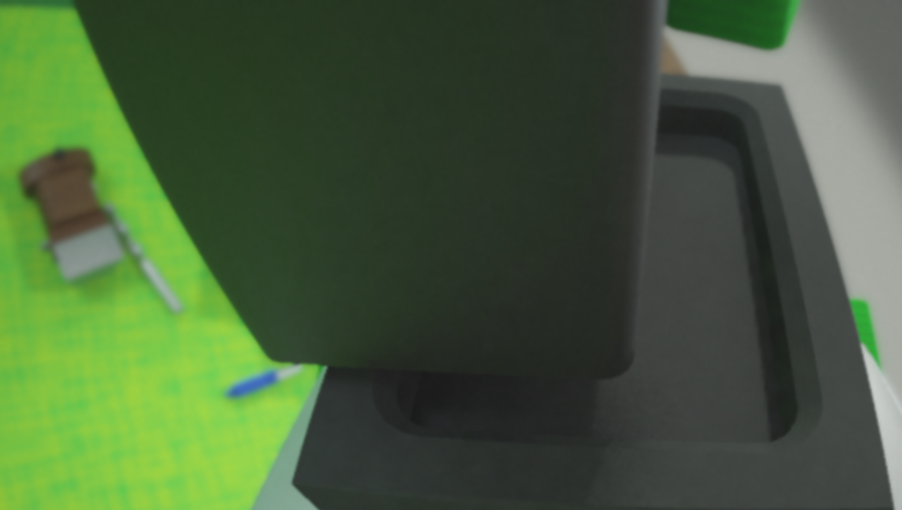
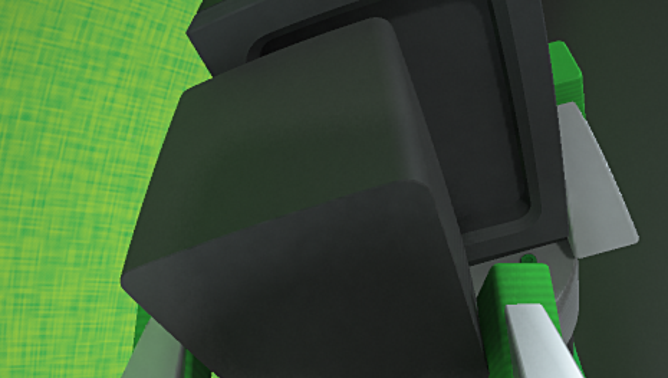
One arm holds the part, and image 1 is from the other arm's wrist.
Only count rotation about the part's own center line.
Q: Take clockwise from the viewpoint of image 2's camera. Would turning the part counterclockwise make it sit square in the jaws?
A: no

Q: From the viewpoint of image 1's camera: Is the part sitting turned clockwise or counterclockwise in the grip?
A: counterclockwise

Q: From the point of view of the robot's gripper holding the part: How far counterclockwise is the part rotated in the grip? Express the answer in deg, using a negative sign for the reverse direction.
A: 19.7

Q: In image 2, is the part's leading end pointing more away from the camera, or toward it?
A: away
